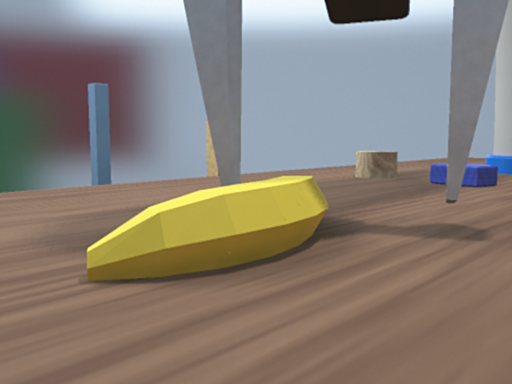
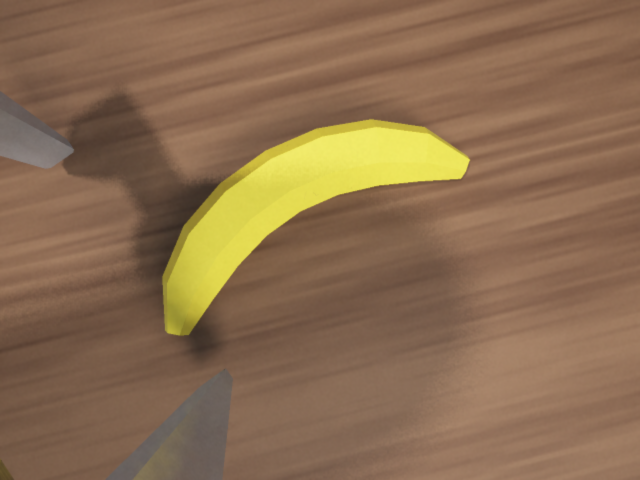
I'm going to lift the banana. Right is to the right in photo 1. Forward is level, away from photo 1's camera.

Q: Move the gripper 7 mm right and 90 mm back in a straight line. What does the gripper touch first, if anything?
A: The banana
